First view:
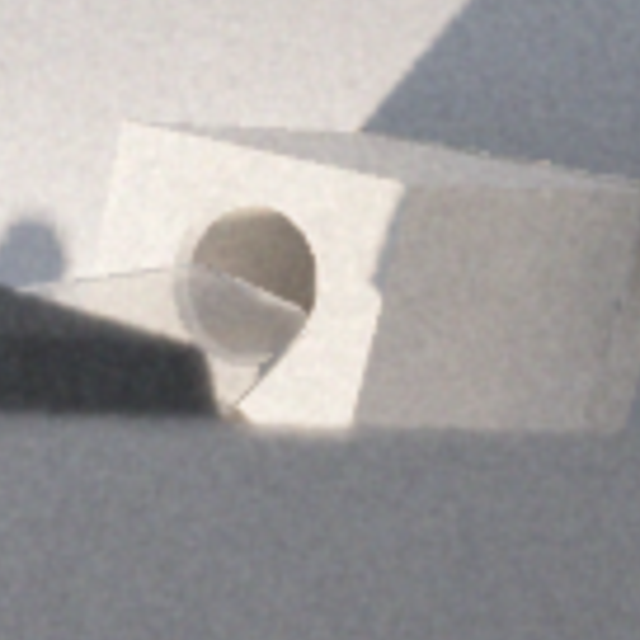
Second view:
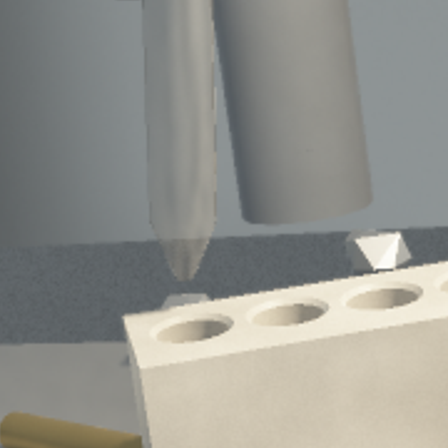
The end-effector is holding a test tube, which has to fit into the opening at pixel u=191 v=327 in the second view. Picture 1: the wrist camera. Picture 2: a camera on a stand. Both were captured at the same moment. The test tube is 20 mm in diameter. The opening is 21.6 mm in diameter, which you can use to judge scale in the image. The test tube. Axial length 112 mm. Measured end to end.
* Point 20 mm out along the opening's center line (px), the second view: (182, 262)
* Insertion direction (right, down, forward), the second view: [0.12, 0.92, 0.36]

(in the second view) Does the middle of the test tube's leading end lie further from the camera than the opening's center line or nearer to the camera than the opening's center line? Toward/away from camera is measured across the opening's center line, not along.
Further

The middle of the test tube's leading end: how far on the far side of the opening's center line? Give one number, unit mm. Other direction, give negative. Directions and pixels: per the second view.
16.4
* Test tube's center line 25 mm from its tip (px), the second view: (182, 197)

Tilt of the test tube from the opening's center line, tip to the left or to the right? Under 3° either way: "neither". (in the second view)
Left

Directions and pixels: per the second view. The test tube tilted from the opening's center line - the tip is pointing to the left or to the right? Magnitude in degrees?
6.2° left
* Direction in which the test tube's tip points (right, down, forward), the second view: [0.01, 0.93, 0.36]
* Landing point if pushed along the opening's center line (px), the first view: (341, 321)
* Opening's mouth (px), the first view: (243, 280)
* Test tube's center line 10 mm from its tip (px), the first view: (238, 333)
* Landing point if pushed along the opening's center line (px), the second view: (189, 309)
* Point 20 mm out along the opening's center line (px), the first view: (144, 282)
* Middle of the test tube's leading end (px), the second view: (184, 278)
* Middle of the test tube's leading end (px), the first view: (292, 323)

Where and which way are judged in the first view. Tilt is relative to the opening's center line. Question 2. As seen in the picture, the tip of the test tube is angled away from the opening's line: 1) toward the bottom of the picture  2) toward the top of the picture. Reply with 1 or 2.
2
